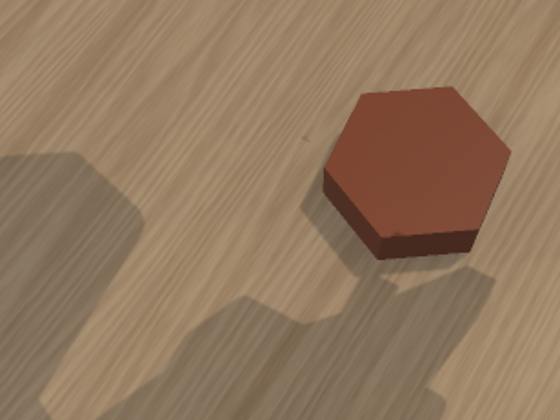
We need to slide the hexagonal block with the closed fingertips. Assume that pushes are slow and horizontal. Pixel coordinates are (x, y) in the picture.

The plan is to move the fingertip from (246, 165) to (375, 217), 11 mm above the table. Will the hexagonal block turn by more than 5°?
Yes.
